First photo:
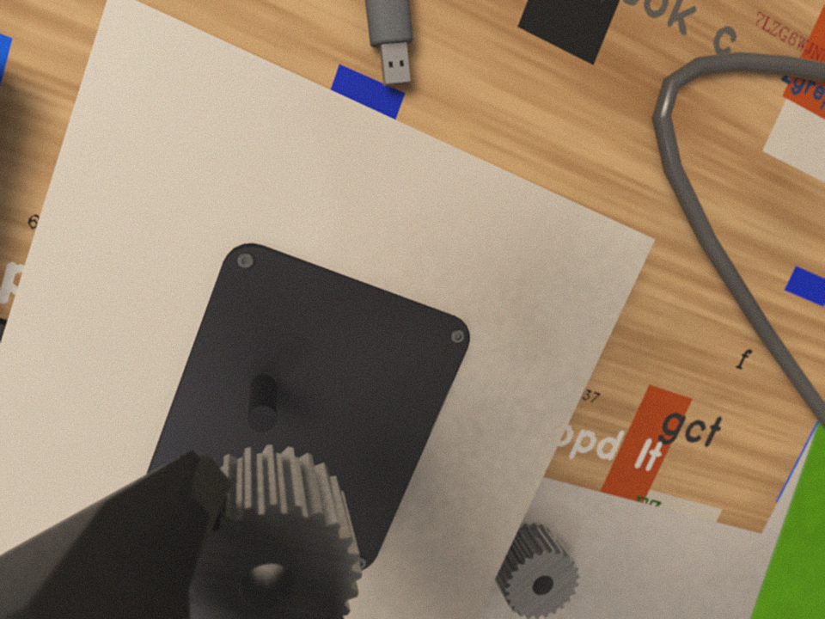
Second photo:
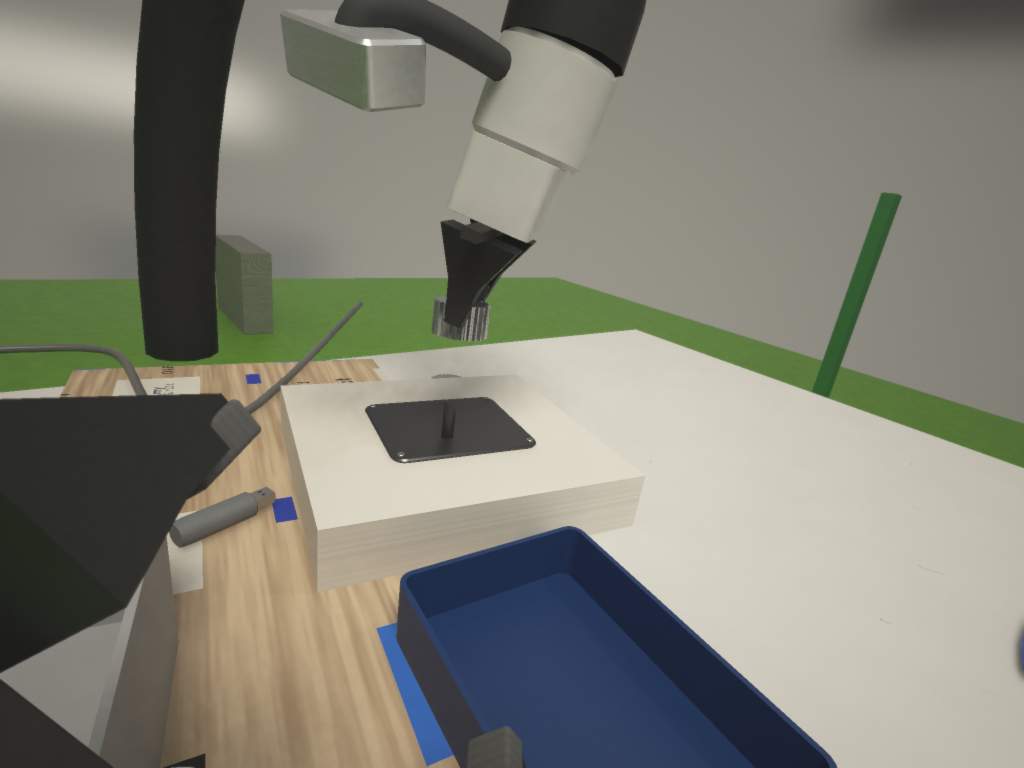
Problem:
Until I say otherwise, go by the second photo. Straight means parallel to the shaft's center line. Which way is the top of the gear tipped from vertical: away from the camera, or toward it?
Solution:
away

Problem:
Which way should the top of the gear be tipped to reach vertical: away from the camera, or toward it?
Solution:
toward

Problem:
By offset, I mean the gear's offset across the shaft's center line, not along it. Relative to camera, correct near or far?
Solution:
Near

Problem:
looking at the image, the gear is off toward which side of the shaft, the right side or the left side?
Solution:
the right side

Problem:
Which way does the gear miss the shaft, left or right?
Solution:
right
